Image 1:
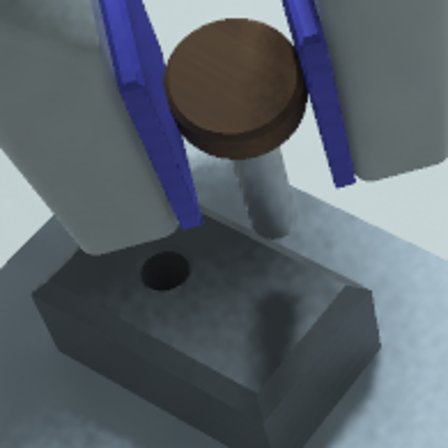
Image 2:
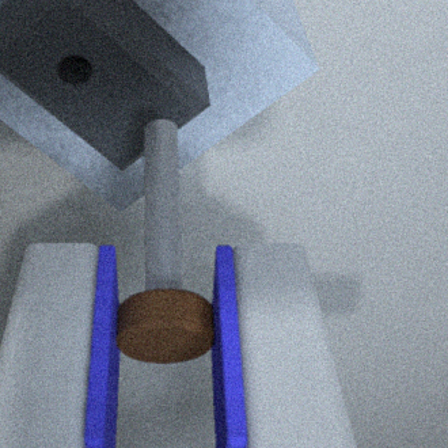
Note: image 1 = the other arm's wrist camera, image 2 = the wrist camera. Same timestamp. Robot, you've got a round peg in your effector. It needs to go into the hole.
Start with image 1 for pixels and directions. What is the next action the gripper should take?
Swing the round peg's tail end 16° farther from the camera, pivoting on its tip. Shift the round peg 11.7 mm left and 4.7 mm farther from the camera. Then push it straight in.
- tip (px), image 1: (274, 218)
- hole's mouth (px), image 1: (164, 268)
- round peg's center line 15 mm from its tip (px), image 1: (254, 151)
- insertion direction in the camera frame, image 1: [0.04, 0.57, 0.82]
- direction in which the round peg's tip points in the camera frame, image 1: [-0.02, 0.33, 0.94]
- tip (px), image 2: (161, 129)
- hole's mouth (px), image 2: (74, 72)
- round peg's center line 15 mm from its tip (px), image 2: (163, 231)
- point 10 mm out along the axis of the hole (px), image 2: (69, 115)
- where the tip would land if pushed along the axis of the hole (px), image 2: (159, 93)
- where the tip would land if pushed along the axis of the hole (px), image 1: (287, 269)
